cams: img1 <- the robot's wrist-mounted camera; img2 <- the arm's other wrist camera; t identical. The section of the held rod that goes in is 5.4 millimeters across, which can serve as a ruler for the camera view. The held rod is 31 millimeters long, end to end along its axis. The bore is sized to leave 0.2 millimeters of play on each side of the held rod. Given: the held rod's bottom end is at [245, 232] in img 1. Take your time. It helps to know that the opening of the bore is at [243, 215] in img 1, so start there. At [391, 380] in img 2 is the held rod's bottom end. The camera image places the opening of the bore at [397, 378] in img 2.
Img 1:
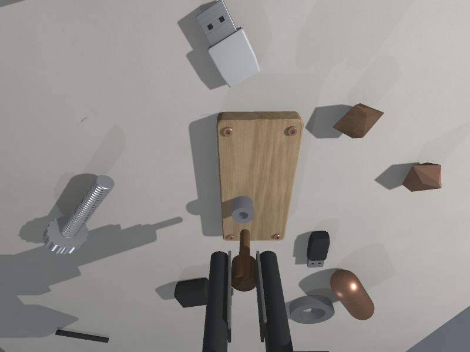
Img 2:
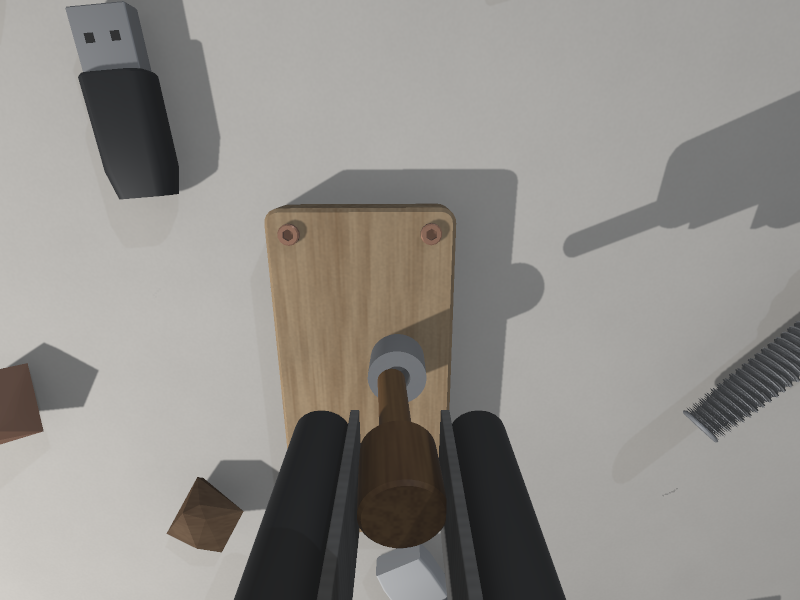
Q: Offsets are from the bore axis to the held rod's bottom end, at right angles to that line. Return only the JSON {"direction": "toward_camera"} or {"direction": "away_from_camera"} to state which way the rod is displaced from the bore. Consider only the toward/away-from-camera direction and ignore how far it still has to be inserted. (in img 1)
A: {"direction": "away_from_camera"}
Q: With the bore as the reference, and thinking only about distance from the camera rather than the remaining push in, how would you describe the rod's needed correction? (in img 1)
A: Closer to the camera
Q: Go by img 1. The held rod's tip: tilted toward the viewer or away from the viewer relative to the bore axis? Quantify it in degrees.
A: Away, 5 degrees
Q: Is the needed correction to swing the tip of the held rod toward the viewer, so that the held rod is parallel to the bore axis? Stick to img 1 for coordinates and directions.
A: Yes
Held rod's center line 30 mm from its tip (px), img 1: [243, 281]
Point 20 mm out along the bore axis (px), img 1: [244, 244]
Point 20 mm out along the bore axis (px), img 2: [396, 434]
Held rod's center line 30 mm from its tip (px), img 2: [402, 509]
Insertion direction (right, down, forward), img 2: [0.00, -0.31, 0.95]
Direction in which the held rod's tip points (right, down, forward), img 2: [-0.07, -0.38, 0.92]
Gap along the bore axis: 8.8 mm
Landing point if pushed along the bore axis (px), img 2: [392, 360]
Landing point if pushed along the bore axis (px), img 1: [244, 220]
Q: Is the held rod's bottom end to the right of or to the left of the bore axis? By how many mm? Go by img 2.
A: Left, 1.2 mm
